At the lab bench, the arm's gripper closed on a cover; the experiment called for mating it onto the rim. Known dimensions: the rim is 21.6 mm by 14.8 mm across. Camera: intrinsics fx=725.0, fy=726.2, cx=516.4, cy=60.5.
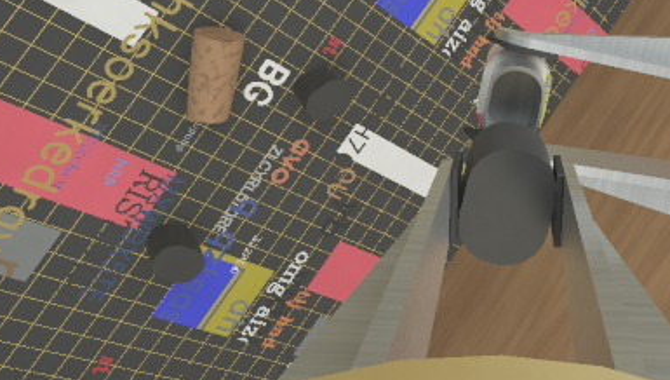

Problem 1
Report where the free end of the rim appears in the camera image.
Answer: (513, 107)
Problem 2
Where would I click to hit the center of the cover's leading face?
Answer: (504, 173)
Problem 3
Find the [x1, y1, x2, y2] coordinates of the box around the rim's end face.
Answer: [482, 65, 545, 148]
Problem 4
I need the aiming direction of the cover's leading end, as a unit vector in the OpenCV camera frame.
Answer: [-0.04, -0.17, 0.98]
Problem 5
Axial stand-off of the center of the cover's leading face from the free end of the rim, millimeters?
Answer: Hard to tell from nearly end-on: roughly 0 to 19 mm. A look from the side would help.
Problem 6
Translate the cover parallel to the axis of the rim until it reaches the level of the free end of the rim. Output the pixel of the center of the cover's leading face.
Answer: (504, 169)
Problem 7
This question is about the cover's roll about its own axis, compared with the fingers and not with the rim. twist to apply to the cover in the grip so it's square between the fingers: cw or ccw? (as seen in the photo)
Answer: ccw
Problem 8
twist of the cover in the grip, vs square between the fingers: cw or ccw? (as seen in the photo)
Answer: cw
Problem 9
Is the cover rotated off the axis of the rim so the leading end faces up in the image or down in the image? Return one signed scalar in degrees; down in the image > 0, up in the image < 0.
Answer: -2
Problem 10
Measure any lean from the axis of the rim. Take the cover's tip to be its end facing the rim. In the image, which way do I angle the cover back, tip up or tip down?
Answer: Tip down
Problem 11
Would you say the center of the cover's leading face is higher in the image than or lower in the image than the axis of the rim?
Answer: Lower
